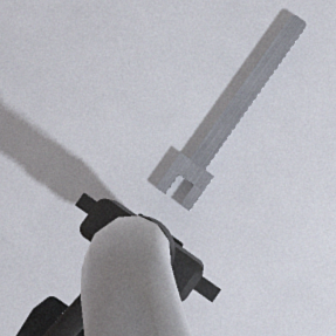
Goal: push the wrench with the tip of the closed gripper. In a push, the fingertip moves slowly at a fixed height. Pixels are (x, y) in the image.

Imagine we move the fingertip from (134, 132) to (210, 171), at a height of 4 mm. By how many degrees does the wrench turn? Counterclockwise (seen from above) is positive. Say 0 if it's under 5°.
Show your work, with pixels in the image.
In the image, it goes mostly right.
The center of mass is at (230, 117).
The push's line passes below the center of mass.
Pushing right, below the center of mass, turns it counterclockwise.
Answer: 19
